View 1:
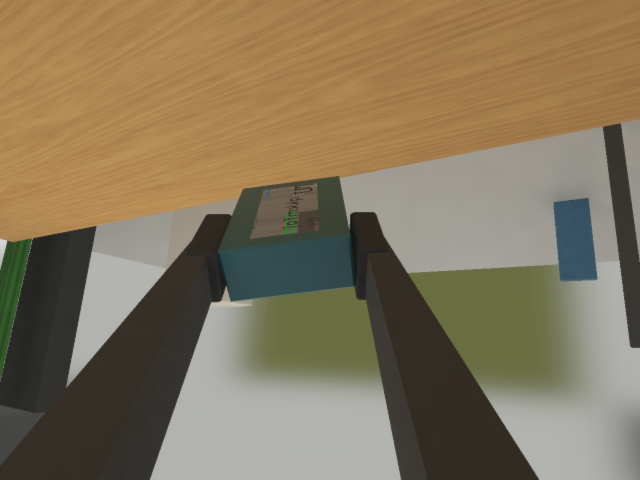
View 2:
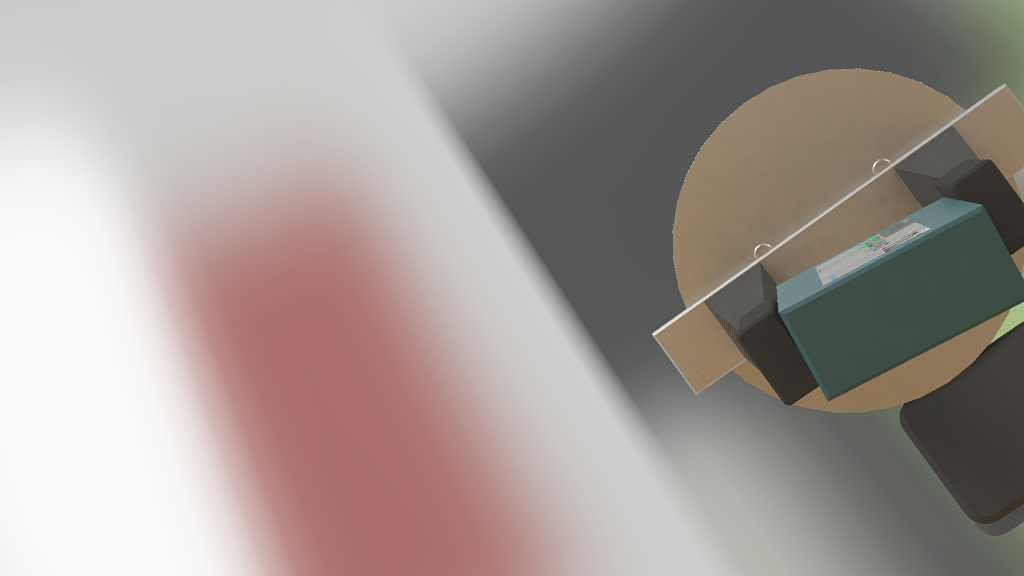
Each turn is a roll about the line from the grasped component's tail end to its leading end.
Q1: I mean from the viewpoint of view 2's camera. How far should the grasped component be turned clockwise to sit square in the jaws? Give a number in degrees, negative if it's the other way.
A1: -7
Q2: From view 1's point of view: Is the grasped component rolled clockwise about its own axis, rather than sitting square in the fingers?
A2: No
